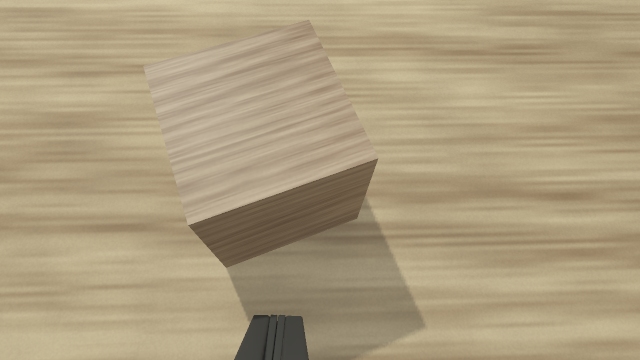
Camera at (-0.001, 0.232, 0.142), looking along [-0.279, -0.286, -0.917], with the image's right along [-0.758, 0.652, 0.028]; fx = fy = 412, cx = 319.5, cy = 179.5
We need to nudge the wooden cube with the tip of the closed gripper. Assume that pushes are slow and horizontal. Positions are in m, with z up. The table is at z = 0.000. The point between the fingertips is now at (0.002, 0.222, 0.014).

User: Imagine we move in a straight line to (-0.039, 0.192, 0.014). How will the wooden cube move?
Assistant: It slides, and turns counterclockwise by about 25° (seen from above).
